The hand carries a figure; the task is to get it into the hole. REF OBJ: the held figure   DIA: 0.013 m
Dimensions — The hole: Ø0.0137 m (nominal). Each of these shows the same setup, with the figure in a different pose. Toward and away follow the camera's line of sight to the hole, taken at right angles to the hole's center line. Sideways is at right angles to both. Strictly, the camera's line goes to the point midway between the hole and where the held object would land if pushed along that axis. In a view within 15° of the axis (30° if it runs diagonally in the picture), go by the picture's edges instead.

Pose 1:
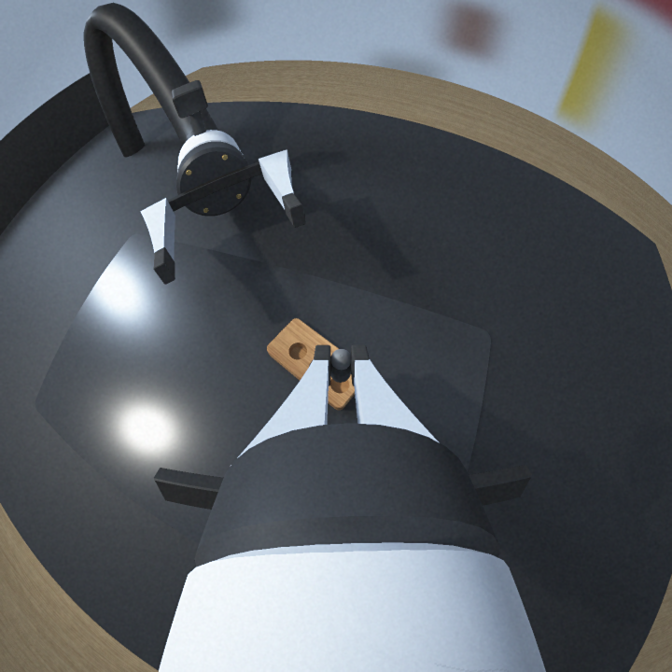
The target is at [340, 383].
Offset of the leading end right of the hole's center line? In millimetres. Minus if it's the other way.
0.0
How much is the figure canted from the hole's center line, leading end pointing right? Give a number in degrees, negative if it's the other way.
0
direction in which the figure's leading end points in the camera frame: [0.00, 0.42, 0.91]

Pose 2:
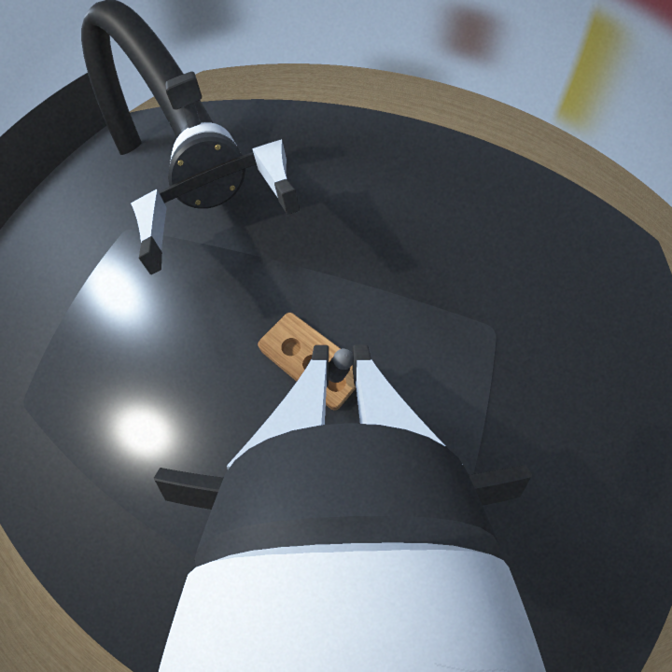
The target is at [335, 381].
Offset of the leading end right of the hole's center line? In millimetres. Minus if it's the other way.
-0.1
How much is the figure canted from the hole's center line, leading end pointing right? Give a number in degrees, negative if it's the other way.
-11
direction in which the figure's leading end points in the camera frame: [-0.19, 0.43, 0.88]

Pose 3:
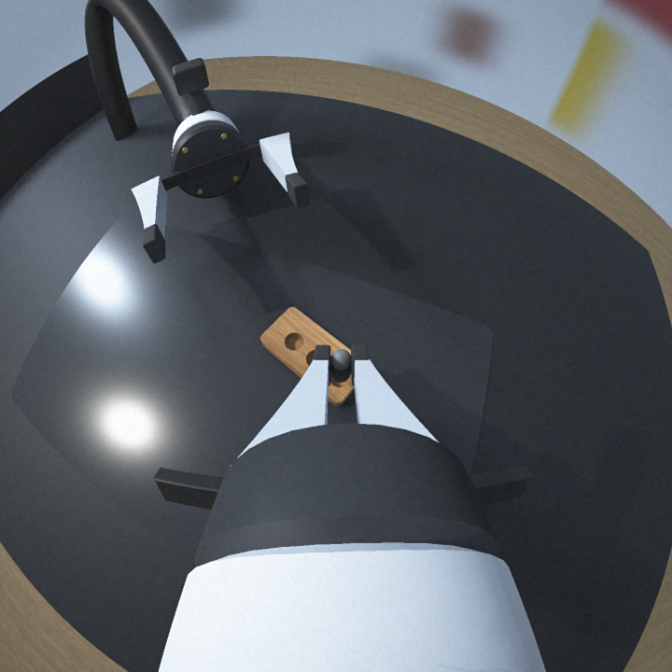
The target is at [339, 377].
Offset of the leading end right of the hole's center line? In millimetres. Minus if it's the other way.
0.0
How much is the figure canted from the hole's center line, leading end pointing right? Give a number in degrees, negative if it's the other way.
4
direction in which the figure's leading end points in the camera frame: [0.00, 0.42, 0.91]

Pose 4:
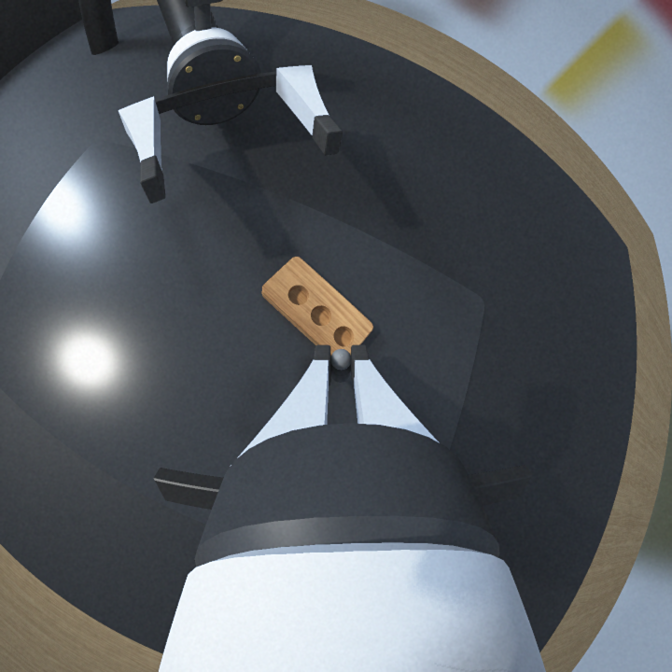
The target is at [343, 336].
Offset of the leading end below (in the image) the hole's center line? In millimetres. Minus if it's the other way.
19.7
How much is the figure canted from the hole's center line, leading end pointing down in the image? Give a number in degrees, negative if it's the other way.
19
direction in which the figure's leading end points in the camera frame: [0.00, 0.42, 0.91]

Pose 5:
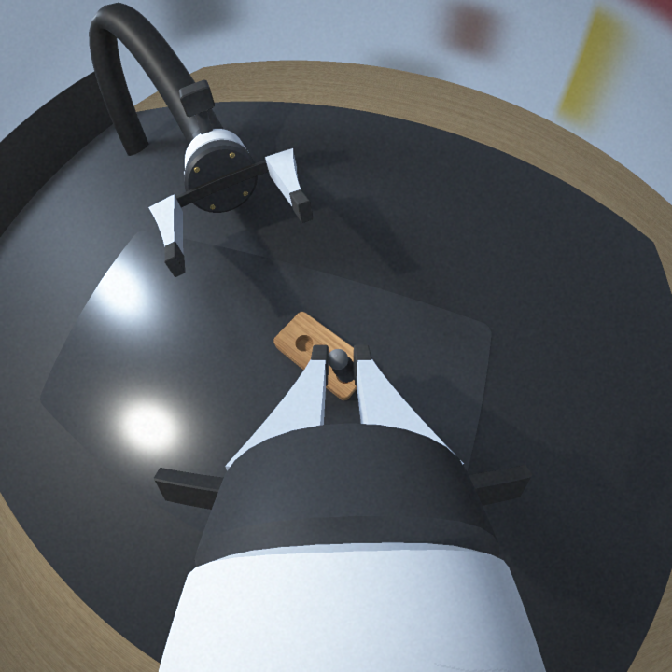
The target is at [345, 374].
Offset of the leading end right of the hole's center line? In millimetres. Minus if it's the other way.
1.2
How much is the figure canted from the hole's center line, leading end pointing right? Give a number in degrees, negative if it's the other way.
15
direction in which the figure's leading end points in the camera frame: [0.25, 0.42, 0.87]

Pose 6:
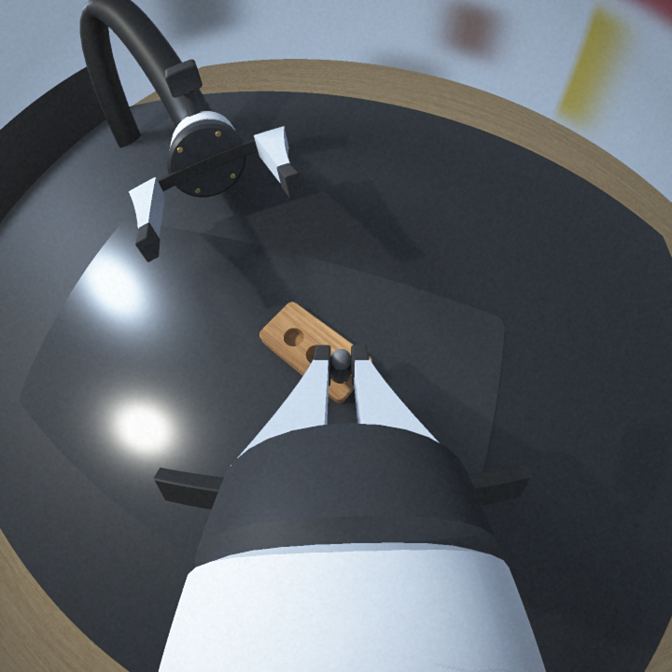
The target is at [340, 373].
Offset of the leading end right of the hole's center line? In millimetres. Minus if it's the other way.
0.0
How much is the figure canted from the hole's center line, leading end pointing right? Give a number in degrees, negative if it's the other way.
0
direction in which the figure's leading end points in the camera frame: [0.00, 0.43, 0.91]

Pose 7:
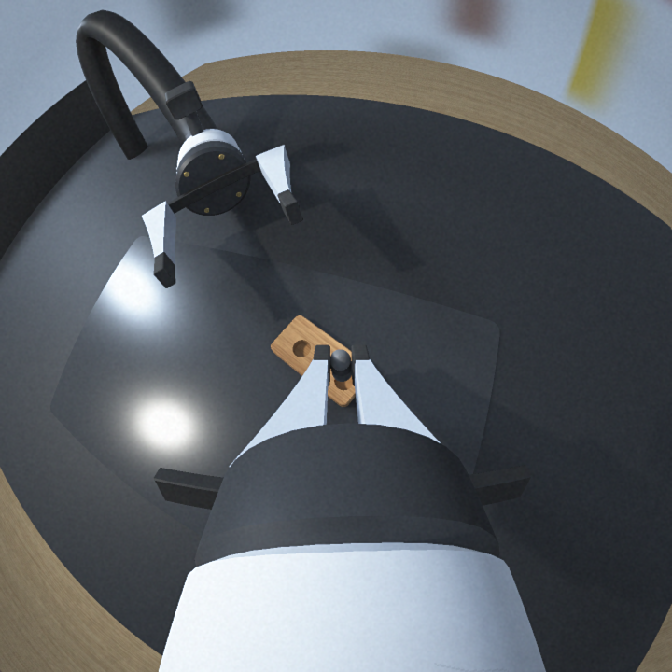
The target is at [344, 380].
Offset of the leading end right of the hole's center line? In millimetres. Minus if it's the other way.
-0.2
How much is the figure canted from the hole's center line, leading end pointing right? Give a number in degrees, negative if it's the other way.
0
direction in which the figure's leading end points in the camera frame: [0.06, 0.39, 0.92]

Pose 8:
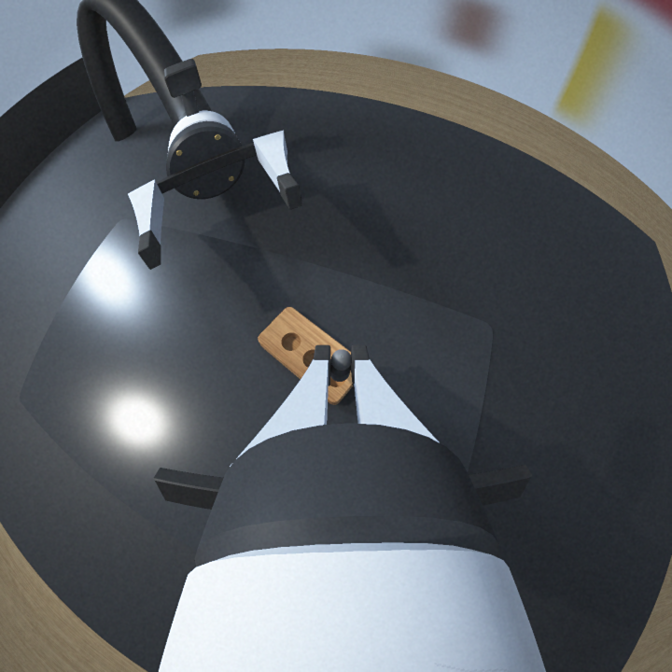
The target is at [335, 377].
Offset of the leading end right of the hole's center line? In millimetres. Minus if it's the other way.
2.0
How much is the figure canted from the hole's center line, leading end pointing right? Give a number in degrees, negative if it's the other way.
0
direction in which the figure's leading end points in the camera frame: [-0.04, 0.39, 0.92]
